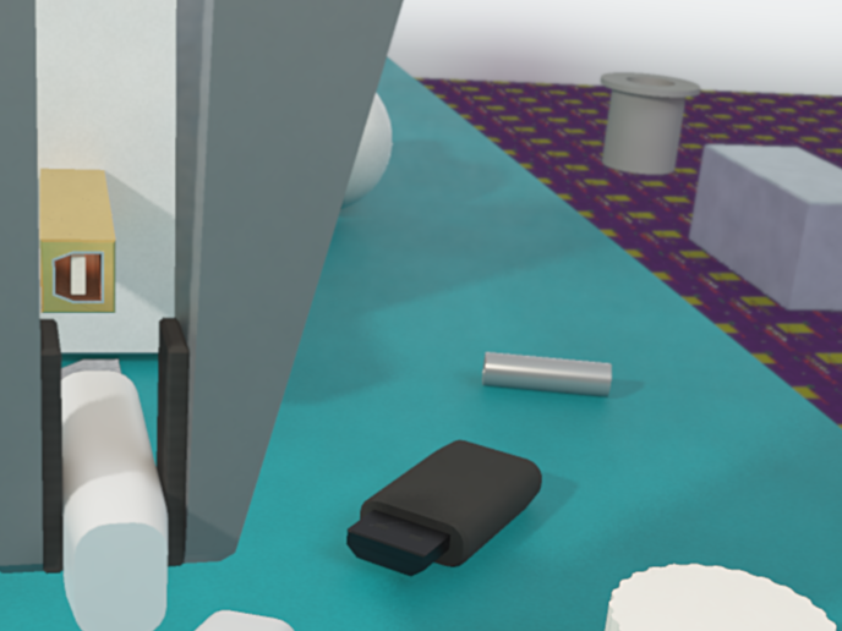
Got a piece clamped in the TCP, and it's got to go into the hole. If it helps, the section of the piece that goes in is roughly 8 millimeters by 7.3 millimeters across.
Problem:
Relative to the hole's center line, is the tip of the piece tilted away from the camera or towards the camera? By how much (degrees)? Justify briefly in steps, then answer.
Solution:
If it were straight, the piece would be seen about 23° from end-on
It's seen about 23° from end-on
Its back end leans 23 - 23 = 0°
=> 0 degrees
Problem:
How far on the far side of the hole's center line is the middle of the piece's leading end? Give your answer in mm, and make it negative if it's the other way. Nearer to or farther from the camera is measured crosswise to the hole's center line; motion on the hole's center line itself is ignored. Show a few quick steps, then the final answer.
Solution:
Tip at x=88, y=388, hole at x=78, y=277
Gap along the axis ≈ 59.3 mm
Pushed straight in, it lands at x=77, y=251
Its miss has a component of 26.0 px towards the camera
Scale that way ≈ 5.77 px/mm
Offset = 26.0 / 5.77 = 4.5 mm
=> -4.5
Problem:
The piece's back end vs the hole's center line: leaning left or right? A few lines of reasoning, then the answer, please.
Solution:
Tip at x=88, y=388
30 mm back along its center line: x=106, y=493
If it were straight, that would be at x=96, y=494
The difference has a component of 9.5 px right
At about 9.37 px/mm, that's 9.5 / 9.37 = 1.0 mm
Its back end leans asin(1.0 / 30) = 2° that way, so its tip points left
=> Right
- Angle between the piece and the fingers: 90 degrees
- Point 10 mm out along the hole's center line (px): x=79, y=296
